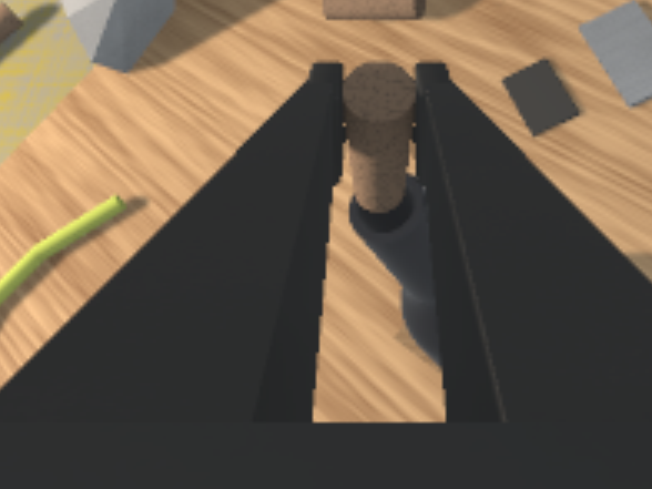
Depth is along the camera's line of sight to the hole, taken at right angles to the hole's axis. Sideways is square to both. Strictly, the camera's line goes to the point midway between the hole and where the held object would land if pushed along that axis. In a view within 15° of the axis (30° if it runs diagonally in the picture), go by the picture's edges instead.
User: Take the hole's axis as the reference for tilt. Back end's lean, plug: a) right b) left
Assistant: a
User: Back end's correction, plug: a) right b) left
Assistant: b
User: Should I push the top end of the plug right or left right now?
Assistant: Left
